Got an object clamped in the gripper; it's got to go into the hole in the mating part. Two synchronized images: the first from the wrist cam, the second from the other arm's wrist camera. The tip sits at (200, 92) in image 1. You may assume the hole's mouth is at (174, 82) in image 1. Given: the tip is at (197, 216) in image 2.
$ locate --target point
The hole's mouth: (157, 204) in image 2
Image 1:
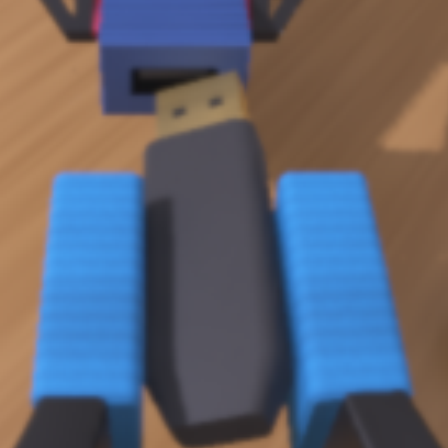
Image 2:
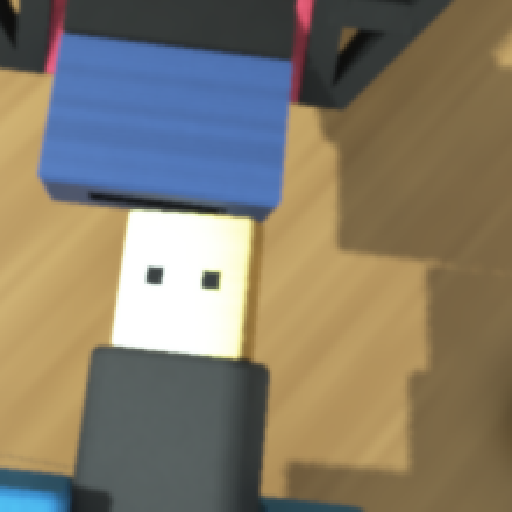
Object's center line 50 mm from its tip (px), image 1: (220, 408)
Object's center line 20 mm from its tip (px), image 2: (170, 454)
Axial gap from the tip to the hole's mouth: 1 mm
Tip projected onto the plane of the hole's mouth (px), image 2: (197, 211)
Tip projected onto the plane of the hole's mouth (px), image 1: (200, 90)
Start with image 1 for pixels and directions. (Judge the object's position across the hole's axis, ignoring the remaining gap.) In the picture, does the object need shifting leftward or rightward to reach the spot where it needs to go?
It needs shifting leftward.
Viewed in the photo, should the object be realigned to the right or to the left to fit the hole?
Left
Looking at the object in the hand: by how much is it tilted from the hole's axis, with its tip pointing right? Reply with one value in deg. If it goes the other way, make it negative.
0
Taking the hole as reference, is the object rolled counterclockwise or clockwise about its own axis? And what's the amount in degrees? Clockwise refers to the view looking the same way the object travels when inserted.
Counterclockwise, 20°
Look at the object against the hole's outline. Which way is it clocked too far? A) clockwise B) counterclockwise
B
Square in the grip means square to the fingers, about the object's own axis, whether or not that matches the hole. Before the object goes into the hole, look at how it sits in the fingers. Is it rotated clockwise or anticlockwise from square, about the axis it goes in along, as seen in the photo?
It's rotated anticlockwise from square.
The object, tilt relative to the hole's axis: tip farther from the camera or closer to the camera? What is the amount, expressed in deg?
0°
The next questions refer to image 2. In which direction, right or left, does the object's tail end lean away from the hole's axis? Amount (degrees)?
0°
